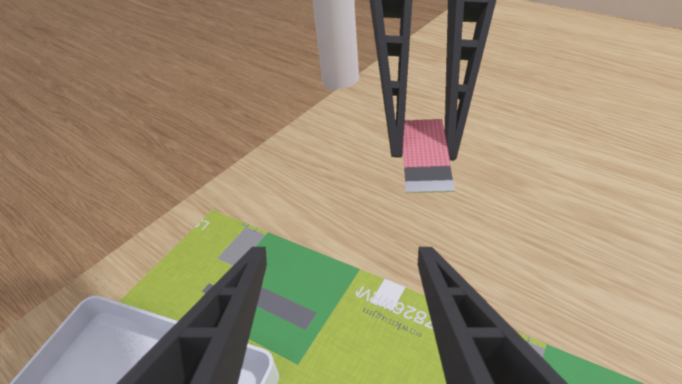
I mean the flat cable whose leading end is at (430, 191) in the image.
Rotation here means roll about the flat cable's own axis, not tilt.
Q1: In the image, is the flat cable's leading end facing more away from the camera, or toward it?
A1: Toward
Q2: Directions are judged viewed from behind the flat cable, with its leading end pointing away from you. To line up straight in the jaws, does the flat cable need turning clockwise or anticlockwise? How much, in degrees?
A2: 7 degrees anticlockwise
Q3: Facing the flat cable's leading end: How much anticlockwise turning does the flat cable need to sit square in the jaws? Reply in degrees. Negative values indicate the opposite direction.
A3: -7
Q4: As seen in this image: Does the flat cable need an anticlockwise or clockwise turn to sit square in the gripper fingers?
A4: Clockwise
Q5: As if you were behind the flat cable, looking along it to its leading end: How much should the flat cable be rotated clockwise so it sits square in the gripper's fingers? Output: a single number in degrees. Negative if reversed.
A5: -7
